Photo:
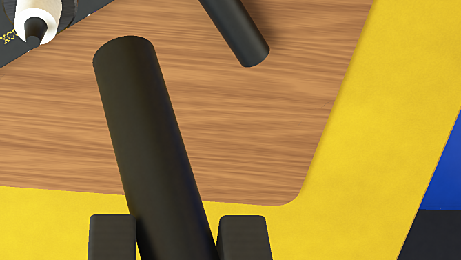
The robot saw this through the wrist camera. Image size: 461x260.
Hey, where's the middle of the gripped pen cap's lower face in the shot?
[123, 56]

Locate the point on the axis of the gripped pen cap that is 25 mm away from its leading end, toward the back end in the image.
[149, 149]

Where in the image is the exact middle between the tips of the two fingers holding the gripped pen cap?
[176, 231]

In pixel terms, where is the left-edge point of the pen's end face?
[25, 41]

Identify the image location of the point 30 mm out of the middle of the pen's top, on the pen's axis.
[17, 129]

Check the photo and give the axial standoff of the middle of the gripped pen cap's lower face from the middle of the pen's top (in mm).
4

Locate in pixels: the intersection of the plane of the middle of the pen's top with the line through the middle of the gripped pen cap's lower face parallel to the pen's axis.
[123, 47]

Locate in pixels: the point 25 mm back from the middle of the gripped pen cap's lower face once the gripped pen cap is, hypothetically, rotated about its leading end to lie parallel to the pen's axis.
[122, 130]

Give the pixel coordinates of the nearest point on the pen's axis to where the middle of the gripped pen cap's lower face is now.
[31, 51]

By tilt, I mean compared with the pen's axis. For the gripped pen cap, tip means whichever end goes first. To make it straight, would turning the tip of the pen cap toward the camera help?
No

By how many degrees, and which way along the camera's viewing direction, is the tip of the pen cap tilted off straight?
13.2° toward the camera

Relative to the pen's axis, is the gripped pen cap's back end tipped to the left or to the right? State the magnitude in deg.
14.4° right

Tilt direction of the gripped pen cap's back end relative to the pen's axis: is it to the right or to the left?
Right
